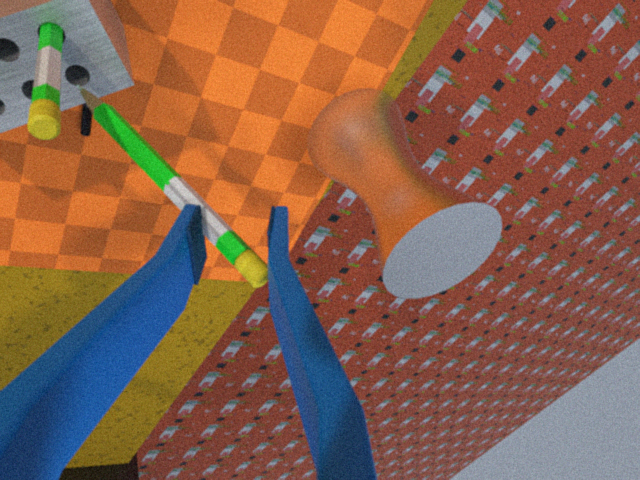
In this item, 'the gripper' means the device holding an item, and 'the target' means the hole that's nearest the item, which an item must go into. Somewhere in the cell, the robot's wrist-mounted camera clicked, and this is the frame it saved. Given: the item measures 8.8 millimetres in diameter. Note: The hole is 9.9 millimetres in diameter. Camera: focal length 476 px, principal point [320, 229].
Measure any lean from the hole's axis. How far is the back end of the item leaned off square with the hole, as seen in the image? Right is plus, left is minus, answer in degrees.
29°
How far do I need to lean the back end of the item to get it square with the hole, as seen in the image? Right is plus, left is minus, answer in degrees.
-29°
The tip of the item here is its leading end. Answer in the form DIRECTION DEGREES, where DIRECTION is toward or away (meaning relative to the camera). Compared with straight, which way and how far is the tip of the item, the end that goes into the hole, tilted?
toward 8
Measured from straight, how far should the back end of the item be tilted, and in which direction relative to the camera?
8°, toward the camera
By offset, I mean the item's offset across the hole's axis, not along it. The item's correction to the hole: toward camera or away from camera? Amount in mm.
Away from camera, 1 mm.
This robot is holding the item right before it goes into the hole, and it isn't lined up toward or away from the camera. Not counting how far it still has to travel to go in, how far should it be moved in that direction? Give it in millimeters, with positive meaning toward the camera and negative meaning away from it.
-1 mm
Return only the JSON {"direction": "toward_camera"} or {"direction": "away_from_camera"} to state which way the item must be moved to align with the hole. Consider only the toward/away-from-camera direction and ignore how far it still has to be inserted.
{"direction": "away_from_camera"}
